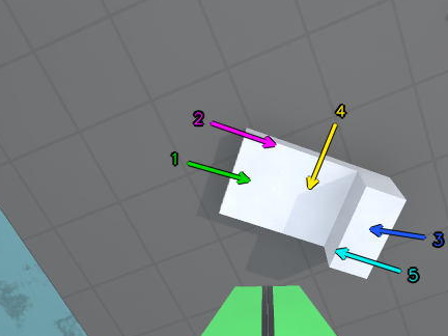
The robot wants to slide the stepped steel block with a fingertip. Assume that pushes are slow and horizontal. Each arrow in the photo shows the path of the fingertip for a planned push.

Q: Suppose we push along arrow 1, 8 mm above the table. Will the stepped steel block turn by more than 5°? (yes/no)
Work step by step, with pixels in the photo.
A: The push goes from [189, 163] to [247, 180].
In the photo, it goes mostly right.
The center of mass is at [325, 206]. Projected to the push's height, it's at [324, 202].
The push's line passes through the center of mass.
Pushing right, through the center of mass, slides it with almost no turn.
Answer: no
